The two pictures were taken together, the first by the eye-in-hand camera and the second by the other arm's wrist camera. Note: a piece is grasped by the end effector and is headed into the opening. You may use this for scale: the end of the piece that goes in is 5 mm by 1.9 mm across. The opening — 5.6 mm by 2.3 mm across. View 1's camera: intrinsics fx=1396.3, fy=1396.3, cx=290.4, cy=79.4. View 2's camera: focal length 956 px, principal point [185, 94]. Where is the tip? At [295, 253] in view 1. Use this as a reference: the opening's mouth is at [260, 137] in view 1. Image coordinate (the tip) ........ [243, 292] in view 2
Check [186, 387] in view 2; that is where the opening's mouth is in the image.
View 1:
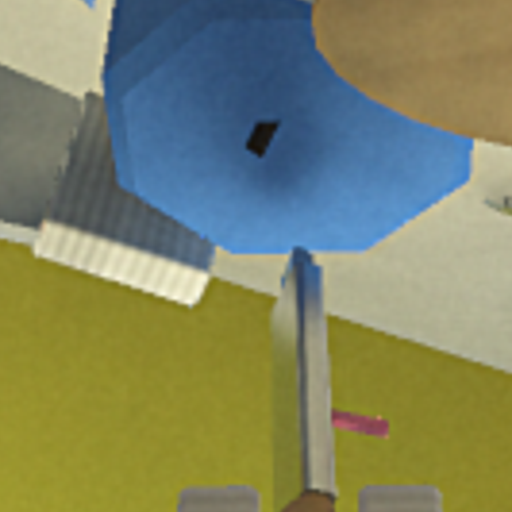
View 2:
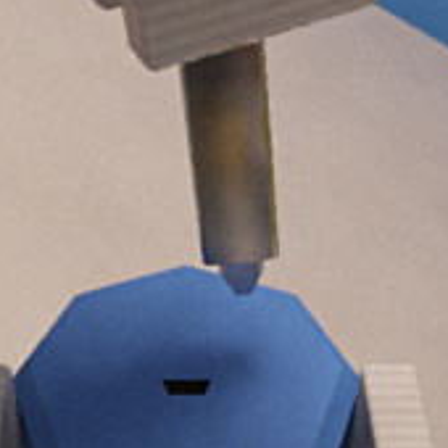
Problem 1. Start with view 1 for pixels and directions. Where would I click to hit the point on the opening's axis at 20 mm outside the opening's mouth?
[254, 295]
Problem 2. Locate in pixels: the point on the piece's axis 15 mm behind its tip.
[299, 369]
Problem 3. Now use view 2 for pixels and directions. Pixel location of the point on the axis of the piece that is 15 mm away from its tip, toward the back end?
[233, 181]
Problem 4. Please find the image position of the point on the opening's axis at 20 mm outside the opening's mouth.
[186, 242]
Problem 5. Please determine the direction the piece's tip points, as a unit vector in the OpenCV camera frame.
[0.10, 0.86, 0.49]
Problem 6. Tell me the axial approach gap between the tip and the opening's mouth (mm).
8.1
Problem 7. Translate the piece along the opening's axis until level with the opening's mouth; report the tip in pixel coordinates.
[241, 347]
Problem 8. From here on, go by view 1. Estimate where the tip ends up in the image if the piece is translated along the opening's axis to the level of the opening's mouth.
[295, 194]
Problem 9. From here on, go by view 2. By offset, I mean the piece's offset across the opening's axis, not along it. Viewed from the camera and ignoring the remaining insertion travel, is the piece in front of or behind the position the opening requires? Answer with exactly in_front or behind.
behind
